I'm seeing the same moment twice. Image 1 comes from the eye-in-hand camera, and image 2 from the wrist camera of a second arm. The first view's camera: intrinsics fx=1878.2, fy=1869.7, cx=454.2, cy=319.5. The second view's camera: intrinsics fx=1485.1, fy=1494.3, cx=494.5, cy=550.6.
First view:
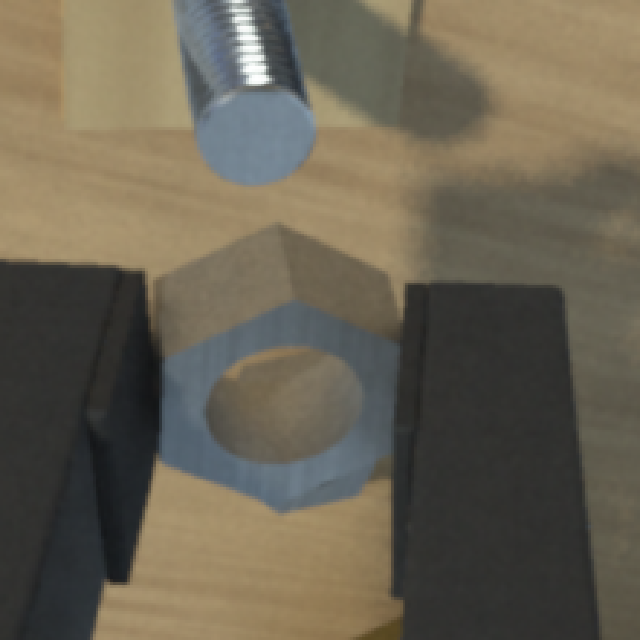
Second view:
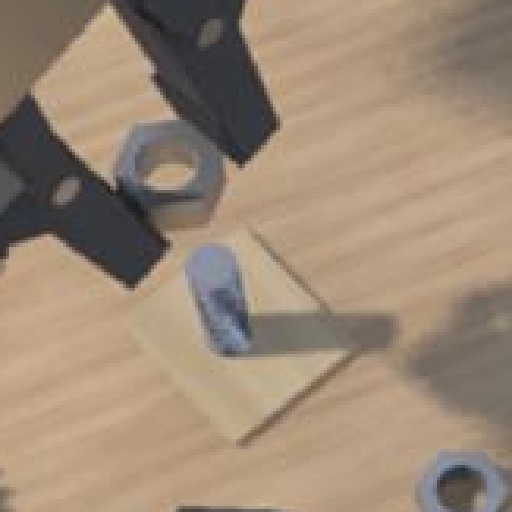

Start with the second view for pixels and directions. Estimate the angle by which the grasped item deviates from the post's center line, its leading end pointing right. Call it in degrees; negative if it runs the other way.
-1
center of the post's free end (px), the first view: (257,139)
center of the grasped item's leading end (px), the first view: (267,325)
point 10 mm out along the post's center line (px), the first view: (272,211)
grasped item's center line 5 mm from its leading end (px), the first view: (277,372)
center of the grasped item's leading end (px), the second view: (174,190)
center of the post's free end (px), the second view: (210,264)
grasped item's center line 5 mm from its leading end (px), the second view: (169,174)
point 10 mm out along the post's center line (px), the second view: (203,236)
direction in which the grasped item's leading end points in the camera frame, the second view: [-0.06, 0.32, 0.94]
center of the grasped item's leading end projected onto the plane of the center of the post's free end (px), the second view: (195,266)
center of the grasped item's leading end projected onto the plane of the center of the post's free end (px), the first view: (228,122)
